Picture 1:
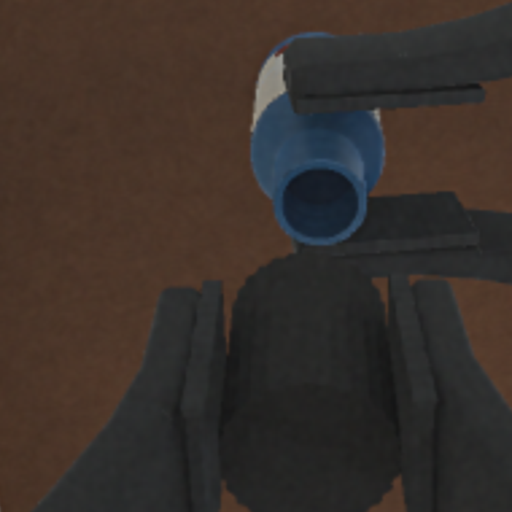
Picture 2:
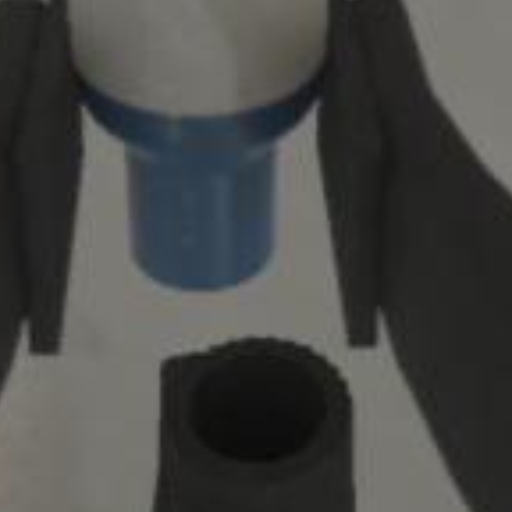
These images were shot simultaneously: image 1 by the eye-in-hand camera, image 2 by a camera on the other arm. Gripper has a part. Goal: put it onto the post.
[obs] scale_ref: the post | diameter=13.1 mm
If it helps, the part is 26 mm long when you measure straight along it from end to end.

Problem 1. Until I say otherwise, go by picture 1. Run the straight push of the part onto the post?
No. Swing the part's tail end 3 degrees closer to the camera, pivoting on its leading end. Shift the part 1.9 mm right and 5.2 mm closer to the camera. Then push it straight on.
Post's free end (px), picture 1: (320, 203)
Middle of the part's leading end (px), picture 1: (308, 318)
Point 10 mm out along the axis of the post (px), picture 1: (321, 234)
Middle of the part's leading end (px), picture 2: (257, 406)
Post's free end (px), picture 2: (202, 243)
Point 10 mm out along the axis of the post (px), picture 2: (203, 325)
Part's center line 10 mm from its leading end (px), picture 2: (262, 475)
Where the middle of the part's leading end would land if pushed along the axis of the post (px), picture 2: (259, 227)
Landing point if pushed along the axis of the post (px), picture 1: (307, 238)

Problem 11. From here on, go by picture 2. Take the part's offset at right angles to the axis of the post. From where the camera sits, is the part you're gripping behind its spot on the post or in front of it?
Behind

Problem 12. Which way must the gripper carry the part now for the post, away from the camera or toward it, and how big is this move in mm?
Toward the camera, 2.0 mm.
